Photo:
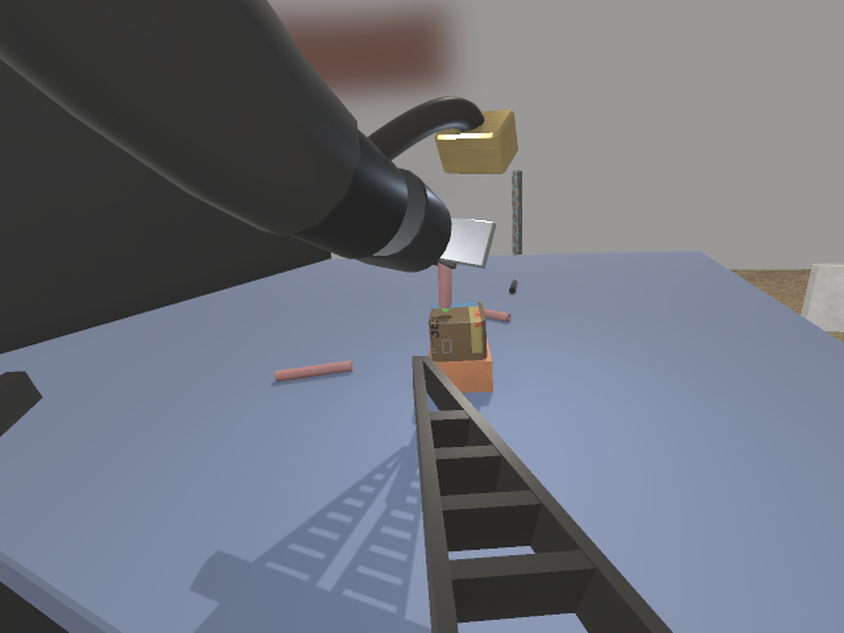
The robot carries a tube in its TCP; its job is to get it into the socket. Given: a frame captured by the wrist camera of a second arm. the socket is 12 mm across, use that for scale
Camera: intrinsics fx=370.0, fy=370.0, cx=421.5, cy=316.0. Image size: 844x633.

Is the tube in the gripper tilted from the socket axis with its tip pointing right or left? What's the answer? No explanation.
left

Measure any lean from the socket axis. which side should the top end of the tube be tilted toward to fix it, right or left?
left

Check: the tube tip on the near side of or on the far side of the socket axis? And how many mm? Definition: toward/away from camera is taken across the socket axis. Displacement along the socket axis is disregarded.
Unclear from this view: probably between 10.0 mm to the near side and 5.0 mm to the far side. I'd look again from closer, or from another side.

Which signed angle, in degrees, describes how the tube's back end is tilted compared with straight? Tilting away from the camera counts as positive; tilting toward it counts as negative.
-13.2°

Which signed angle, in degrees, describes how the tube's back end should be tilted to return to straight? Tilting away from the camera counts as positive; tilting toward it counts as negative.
+13.2°

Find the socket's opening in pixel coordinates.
(444, 317)

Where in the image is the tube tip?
(444, 305)

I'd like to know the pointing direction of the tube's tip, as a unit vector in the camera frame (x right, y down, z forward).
[0.04, 0.86, 0.51]

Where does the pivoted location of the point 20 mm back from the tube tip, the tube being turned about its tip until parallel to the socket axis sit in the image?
(443, 281)
